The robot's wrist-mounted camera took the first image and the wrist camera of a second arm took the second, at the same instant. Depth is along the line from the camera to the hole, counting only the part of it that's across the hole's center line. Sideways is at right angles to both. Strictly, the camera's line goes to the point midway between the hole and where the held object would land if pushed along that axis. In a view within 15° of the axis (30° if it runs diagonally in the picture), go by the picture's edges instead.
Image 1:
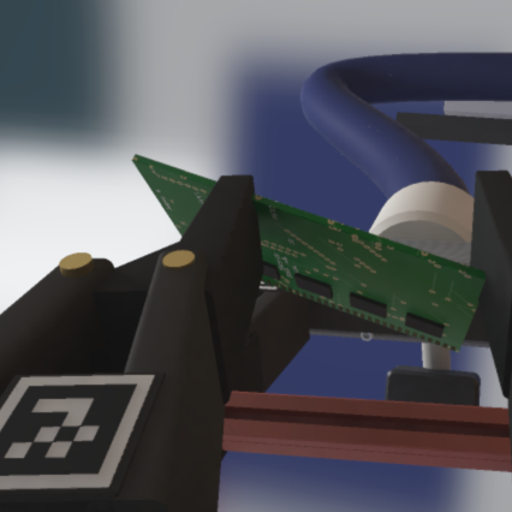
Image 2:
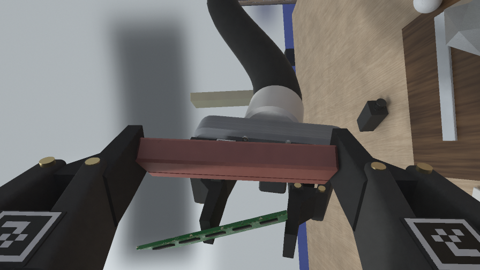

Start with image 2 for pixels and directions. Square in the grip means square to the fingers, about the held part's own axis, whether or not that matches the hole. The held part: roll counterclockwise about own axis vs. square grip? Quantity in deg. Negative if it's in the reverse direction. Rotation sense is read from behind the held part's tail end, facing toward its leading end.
-21.5
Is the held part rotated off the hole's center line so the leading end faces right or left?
Left
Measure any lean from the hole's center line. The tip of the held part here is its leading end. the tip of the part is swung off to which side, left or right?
left
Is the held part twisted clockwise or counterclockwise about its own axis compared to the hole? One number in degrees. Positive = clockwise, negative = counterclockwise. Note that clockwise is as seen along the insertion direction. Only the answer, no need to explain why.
15.5
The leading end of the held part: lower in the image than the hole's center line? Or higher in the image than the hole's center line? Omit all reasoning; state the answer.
Lower
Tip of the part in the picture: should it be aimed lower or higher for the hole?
higher
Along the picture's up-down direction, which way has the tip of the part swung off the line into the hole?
Downward
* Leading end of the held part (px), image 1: x=323, y=301
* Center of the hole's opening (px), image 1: x=360, y=421
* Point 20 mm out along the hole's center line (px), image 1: x=347, y=399
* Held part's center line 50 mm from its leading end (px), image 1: x=303, y=216
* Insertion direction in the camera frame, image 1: [0.12, 0.51, 0.85]
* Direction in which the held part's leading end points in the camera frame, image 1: [0.00, 0.45, 0.89]
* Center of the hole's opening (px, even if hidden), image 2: x=237, y=169
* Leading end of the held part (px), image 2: x=210, y=230
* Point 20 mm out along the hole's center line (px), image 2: x=239, y=179
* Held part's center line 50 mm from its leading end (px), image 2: x=229, y=233
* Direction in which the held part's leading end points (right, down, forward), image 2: [-0.15, -0.34, -0.93]
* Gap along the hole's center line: 7 mm
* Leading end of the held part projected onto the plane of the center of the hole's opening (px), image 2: x=208, y=228
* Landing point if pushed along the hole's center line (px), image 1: x=328, y=310
